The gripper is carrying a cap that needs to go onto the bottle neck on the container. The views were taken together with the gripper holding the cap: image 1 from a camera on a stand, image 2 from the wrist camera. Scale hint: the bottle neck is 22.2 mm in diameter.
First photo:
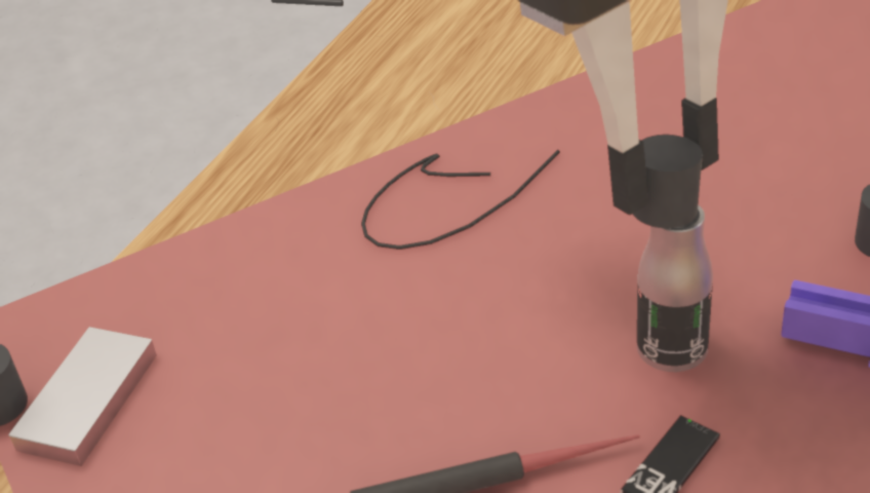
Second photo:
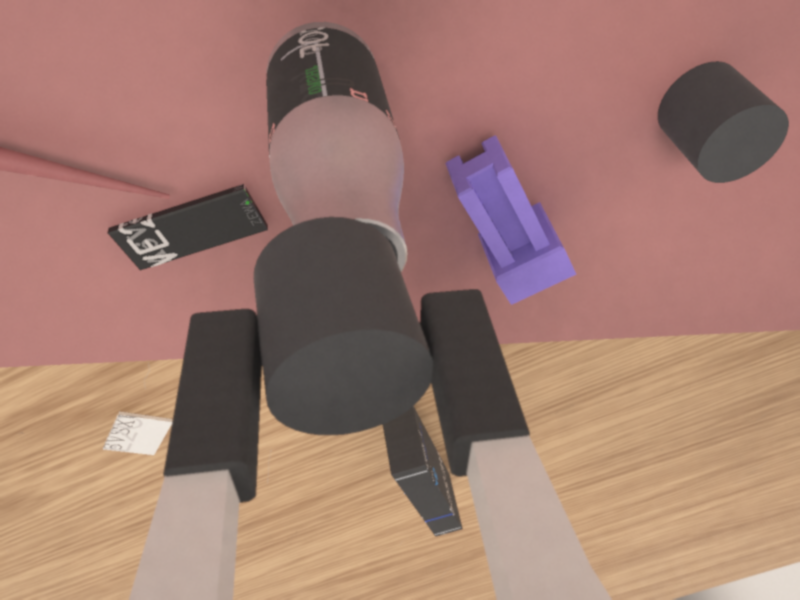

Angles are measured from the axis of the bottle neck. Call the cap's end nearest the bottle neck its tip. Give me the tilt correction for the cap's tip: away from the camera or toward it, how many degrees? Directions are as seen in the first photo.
Away from the camera, 4°
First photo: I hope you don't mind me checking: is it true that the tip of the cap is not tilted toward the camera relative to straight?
No
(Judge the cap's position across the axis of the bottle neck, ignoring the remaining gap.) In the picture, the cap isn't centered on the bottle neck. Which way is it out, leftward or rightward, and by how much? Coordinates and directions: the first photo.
Leftward, 5.8 mm
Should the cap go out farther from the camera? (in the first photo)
Yes
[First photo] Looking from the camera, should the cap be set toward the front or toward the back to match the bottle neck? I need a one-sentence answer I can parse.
It should be set toward the back.
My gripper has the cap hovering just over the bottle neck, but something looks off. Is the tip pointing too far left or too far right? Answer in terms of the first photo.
Too far left.
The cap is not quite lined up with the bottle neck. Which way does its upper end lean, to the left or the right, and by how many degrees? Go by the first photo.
To the right, 2°
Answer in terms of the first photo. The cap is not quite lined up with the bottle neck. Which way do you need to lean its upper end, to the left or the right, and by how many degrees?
To the left, 2°
